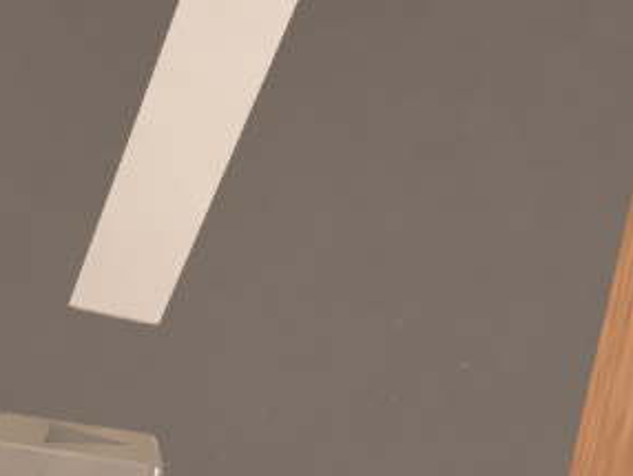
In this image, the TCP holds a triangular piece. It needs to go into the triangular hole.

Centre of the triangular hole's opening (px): [76, 436]
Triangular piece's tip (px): [107, 304]
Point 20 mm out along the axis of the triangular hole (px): [104, 245]
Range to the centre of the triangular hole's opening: 12.1 cm
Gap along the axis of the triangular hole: 14 mm
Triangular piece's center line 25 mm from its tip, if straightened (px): [145, 53]
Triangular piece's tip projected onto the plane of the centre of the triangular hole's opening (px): [88, 433]
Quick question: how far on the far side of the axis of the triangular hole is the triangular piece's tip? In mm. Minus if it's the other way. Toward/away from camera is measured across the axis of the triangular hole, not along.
3
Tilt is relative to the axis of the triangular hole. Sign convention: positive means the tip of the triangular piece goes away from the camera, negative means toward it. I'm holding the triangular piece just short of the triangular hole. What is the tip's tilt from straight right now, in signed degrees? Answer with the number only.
25
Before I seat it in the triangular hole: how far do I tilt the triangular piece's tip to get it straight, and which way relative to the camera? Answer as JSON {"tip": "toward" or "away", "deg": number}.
{"tip": "toward", "deg": 25}
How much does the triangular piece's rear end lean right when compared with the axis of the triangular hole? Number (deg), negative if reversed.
11
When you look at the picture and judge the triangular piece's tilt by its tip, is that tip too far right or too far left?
The tip is too far left.
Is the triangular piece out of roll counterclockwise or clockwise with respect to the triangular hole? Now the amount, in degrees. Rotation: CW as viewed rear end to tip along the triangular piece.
Clockwise, 15 degrees
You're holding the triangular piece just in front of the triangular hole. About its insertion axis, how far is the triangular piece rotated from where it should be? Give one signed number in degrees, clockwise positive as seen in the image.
+15°
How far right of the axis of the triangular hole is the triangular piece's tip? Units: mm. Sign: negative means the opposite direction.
1
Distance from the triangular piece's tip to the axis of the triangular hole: 3 mm
